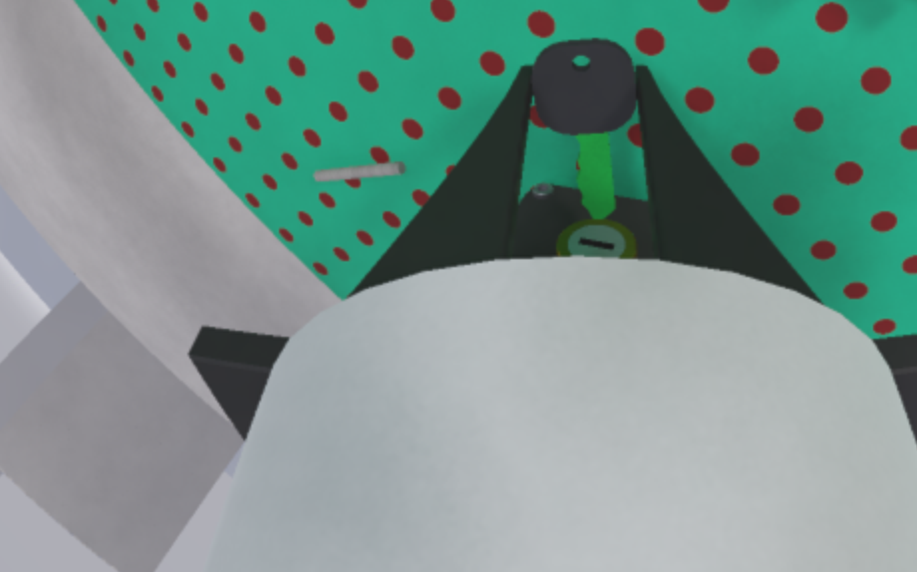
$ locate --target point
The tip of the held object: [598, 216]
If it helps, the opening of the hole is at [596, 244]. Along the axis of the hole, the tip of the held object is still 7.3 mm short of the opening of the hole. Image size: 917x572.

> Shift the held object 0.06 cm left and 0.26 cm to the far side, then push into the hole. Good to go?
Not yet. That move goes the wrong way. Swing the held object's back end 5° right, pivoting on its tip. Twist it 16° clockwise, as seen from its back end. Move the held object 0.06 cm left and 0.26 cm to the near side. Then slide it straight in.
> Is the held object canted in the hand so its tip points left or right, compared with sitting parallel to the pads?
right
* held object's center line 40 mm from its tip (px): [583, 78]
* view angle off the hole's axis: 46°
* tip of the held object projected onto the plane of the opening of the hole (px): [598, 237]
